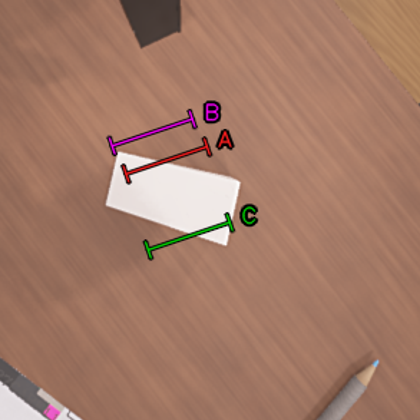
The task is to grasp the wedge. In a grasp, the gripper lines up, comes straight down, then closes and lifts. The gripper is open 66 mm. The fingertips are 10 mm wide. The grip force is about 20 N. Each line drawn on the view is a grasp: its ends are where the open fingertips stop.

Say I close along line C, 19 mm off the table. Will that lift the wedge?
No.
